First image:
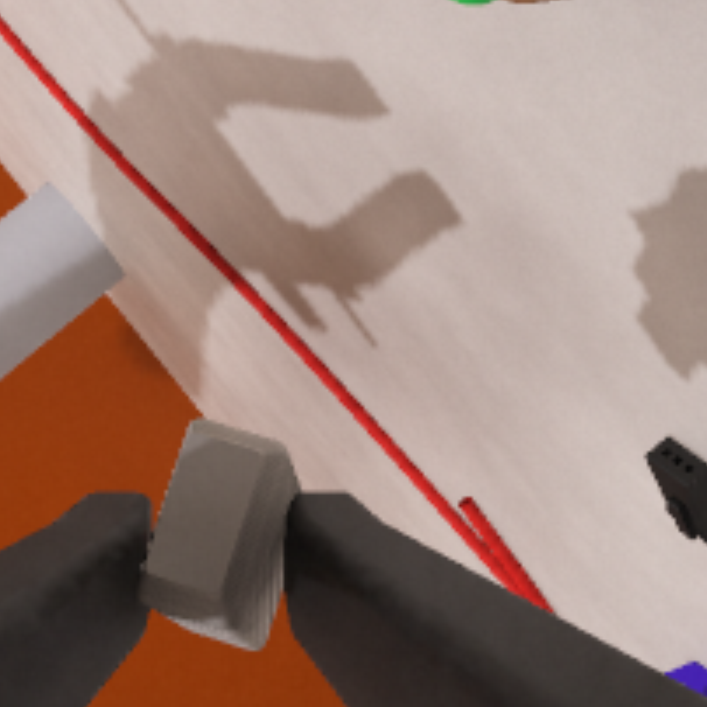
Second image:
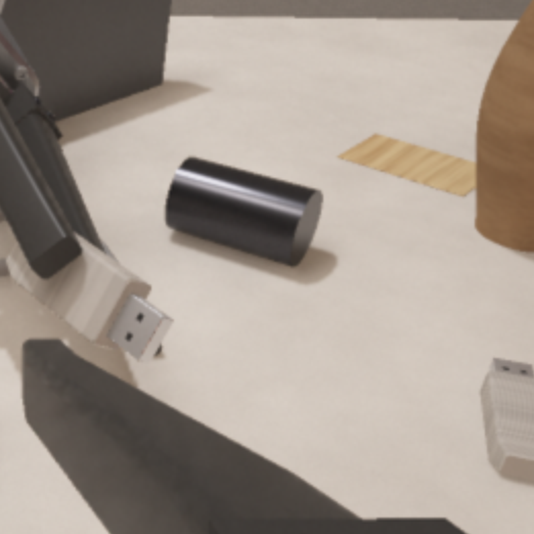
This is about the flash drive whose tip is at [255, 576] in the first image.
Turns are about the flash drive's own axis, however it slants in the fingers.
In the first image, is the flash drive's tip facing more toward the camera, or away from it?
Away

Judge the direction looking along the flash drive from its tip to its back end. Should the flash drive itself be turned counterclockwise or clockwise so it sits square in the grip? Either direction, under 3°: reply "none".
Clockwise

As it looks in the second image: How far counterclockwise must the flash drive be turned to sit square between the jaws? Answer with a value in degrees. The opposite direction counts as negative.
-18
